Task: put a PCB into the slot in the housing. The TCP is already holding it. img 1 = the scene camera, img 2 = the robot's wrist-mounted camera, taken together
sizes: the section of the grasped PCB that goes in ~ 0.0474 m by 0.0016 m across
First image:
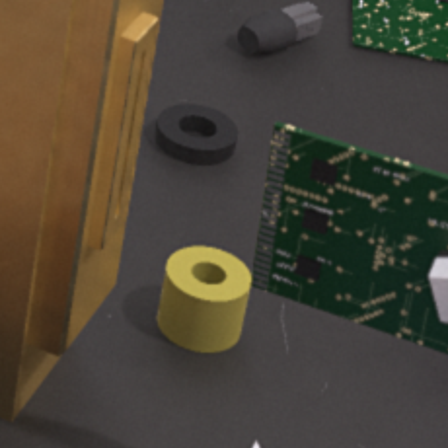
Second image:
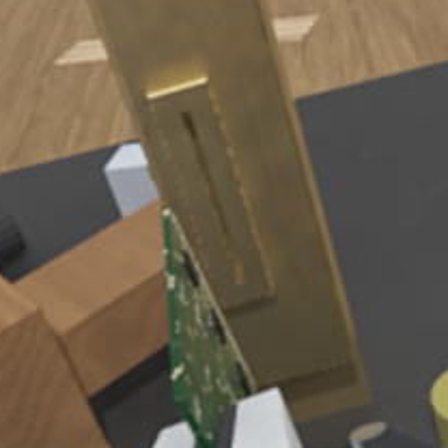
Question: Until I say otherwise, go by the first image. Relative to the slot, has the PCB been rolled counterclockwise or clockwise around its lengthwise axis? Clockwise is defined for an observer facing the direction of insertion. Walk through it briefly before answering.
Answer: Across its leading end, its midline runs from [251, 282] to [274, 124]
Matched to the slot, that would run from [248, 287] to [277, 120]
So it's rolled about 5° counterclockwise
Final answer: counterclockwise
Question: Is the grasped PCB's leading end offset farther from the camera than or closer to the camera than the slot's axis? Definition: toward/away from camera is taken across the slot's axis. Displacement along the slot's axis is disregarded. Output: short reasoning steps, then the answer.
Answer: The first image: leading end at [262, 205], slot at [129, 136]
The second image: leading end at [210, 300], slot at [215, 202]
Let g be the gap along the axis, d the offset away from the first image's camera, and s the offset downward in the first image
s ≈ 4.4 mm
In the first image it looks 34.0 mm out along the axis: 0.97 g + 0.26 d = 34.0
In the second image it looks -3.8 mm across the axis (right is positive): 0.9 d - 0.43 s = -3.8
Solving: g = 35.6 mm, d = -2.1 mm
Final answer: closer
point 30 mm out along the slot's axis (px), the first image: [247, 179]
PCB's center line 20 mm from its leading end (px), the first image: [346, 233]
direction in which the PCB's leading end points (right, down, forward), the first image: [-0.90, -0.25, 0.36]
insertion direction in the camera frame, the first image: [-0.89, -0.28, 0.37]
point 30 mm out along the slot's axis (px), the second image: [225, 270]
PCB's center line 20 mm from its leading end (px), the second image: [218, 357]
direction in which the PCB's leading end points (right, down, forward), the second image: [-0.13, -0.50, 0.86]
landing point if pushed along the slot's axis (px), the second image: [201, 216]
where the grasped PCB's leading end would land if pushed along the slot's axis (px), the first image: [121, 153]
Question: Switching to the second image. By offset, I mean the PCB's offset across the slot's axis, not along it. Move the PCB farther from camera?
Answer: No
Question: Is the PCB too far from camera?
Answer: Yes
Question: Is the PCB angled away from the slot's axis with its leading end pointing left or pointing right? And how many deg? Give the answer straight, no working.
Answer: 1 degree left
